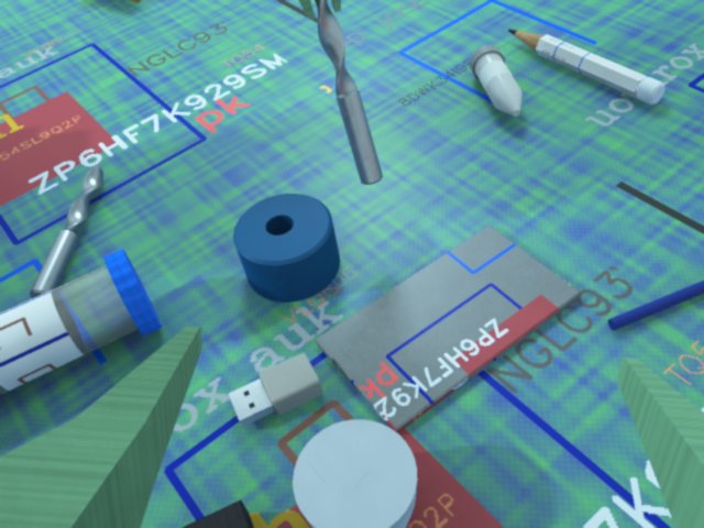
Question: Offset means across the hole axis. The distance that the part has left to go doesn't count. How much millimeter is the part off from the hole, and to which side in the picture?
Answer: 38 mm to the right
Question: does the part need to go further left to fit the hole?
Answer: yes
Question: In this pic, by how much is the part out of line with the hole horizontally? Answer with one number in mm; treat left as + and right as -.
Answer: -38 mm
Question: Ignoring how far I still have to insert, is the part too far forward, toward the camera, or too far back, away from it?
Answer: It's too far back.
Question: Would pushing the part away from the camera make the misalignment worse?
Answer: Yes
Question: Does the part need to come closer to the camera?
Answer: Yes.
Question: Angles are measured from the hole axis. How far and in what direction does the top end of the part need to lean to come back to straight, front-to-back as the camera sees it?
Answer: 25.9° toward the camera
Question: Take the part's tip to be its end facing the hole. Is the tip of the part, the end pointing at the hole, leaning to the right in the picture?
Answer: Yes
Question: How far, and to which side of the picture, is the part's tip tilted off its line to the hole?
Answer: 5.4° to the right
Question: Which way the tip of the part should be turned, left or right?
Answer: It should be turned to the left.
